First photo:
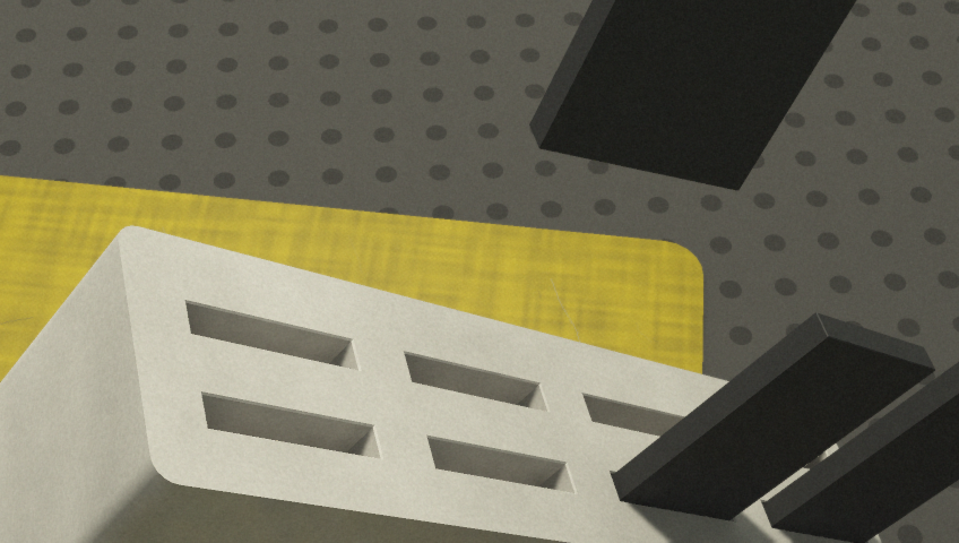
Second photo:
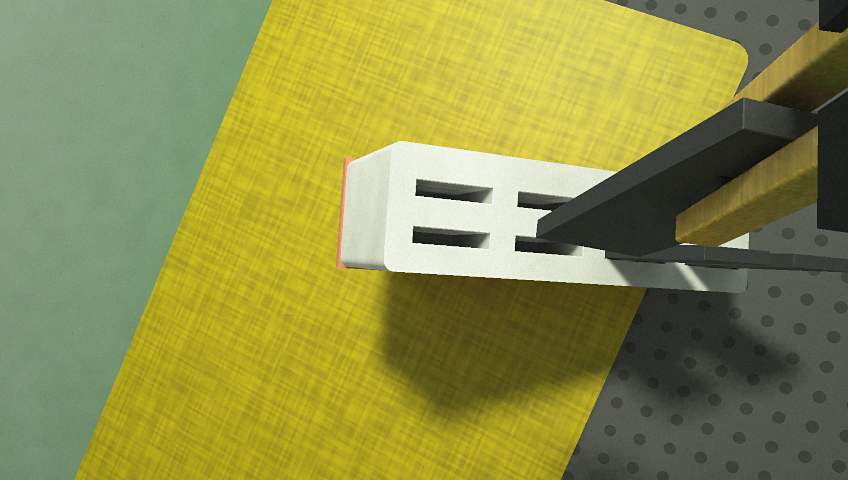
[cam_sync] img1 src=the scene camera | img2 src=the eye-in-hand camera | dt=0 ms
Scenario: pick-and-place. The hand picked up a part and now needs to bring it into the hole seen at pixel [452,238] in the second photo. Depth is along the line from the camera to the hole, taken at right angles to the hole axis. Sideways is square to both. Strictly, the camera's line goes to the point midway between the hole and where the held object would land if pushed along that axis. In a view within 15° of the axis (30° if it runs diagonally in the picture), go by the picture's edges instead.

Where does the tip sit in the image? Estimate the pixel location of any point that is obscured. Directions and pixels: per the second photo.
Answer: [588, 238]
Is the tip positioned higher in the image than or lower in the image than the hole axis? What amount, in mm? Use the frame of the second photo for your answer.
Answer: lower, 1.2 mm
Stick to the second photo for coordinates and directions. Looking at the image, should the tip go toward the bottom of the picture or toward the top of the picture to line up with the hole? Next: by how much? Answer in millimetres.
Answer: up, 1.2 mm
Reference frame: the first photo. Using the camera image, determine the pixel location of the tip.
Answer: [635, 159]
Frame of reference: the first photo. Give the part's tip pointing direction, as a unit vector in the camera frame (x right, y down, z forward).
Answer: [-0.38, 0.74, 0.55]
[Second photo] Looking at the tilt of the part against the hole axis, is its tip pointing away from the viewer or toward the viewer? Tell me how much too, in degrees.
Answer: away, 11°
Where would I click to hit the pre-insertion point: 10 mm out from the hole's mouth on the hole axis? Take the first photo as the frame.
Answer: [328, 394]
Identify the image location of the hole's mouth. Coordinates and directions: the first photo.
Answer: [295, 426]
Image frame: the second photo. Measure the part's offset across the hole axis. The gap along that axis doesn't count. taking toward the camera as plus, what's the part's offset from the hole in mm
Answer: -10.3 mm
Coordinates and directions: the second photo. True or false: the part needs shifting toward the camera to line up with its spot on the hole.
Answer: True
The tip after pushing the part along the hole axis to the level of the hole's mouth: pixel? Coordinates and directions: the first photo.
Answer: [345, 437]
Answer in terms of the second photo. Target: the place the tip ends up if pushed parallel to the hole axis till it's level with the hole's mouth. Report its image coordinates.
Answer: [475, 240]
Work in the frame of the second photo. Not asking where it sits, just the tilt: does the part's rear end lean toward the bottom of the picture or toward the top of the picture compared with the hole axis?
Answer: up
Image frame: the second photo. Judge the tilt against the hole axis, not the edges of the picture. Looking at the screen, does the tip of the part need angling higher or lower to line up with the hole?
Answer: Higher
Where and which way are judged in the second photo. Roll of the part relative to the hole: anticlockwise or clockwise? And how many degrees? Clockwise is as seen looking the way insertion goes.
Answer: clockwise, 7°
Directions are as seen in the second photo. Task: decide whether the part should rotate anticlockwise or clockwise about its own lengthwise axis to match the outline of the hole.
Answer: anticlockwise
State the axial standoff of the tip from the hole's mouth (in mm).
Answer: 76.3 mm
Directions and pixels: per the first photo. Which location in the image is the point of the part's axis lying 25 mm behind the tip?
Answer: [715, 17]
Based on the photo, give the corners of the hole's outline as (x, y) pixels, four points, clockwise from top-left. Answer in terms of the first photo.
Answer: [203, 393], [373, 426], [381, 457], [209, 427]
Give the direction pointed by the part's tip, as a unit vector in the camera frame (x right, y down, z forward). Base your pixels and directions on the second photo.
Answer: [-0.18, 0.19, 0.97]
